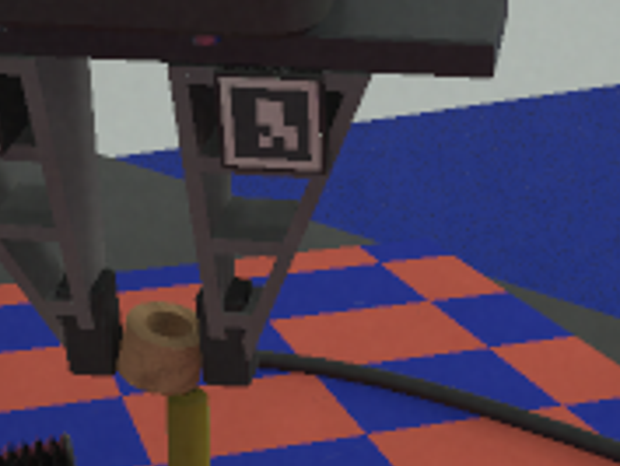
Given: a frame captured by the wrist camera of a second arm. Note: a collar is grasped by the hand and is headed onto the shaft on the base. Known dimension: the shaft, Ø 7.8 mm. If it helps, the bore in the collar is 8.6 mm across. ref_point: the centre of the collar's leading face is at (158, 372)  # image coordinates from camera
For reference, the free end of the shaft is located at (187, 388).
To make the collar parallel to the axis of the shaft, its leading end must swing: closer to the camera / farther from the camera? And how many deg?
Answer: 11 deg closer
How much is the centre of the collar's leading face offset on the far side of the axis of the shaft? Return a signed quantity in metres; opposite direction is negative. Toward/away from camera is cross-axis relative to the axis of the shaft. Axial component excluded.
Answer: 0.0022
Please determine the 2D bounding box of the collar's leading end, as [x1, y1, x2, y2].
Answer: [117, 348, 199, 396]
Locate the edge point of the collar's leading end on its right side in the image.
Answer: (200, 377)
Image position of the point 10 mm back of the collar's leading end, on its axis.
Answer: (168, 326)
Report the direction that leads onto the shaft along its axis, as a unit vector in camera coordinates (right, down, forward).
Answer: [-0.02, 0.94, 0.34]
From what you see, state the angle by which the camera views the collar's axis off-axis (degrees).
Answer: 57
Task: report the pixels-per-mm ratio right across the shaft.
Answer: 5.5
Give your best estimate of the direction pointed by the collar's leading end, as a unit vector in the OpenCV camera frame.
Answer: [-0.24, 0.85, 0.47]
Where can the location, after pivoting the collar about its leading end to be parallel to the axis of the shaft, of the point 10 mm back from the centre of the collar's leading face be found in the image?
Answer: (157, 320)
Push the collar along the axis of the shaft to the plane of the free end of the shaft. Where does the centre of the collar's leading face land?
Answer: (159, 385)
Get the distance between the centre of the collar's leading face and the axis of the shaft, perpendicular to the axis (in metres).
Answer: 0.0055
